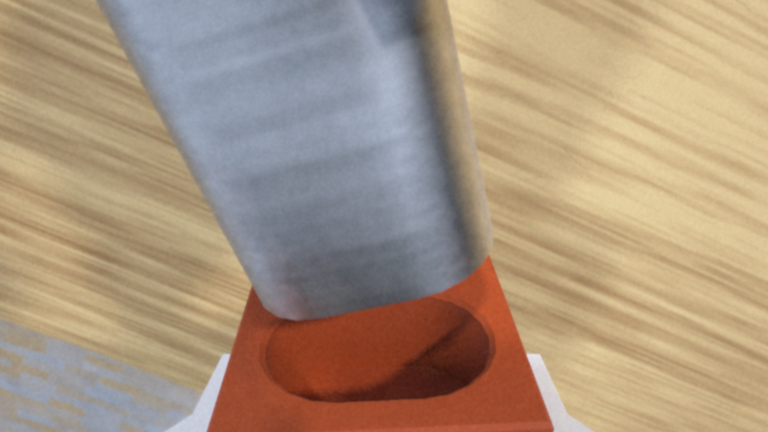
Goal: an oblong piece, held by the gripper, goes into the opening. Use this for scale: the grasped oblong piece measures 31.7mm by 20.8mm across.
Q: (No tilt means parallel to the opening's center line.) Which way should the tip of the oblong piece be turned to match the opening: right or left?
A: Left

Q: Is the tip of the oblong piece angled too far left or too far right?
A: Too far right

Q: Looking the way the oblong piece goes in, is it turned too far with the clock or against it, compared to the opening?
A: With it

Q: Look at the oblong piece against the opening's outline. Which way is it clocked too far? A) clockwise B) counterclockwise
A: A
